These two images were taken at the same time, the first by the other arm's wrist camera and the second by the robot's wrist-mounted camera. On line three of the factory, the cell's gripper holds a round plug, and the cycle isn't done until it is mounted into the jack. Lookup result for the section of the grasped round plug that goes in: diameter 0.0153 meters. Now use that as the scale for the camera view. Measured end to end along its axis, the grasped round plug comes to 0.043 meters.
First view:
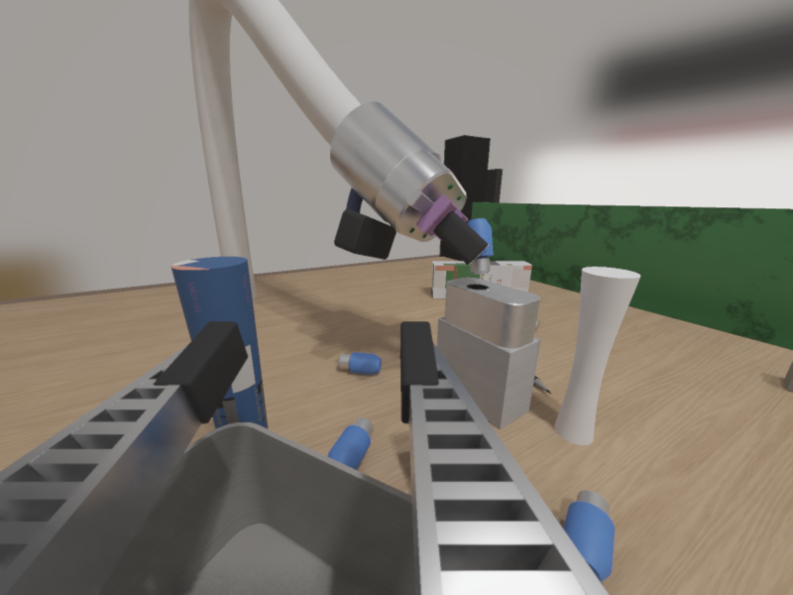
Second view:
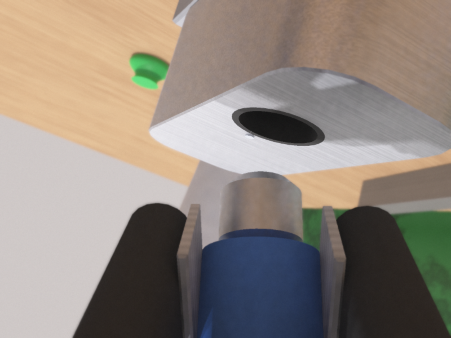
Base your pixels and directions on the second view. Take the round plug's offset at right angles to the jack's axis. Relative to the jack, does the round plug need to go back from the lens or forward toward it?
Forward toward the lens, 2 mm.

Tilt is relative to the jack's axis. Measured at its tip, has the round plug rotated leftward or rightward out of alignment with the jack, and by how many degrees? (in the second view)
Leftward, 13°

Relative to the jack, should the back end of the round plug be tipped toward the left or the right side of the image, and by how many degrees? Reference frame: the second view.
Toward the left side, 13 degrees

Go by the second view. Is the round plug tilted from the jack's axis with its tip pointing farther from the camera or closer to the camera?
Farther
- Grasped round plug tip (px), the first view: [480, 274]
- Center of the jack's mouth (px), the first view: [477, 286]
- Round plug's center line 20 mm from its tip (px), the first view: [478, 249]
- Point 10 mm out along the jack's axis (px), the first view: [478, 275]
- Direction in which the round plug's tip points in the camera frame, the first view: [0.08, 1.00, 0.02]
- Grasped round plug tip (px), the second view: [261, 183]
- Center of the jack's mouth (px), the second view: [277, 127]
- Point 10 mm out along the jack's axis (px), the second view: [264, 176]
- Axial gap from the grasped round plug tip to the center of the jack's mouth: 11 mm
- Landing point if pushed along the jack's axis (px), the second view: [275, 129]
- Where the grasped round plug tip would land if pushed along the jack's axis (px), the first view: [479, 287]
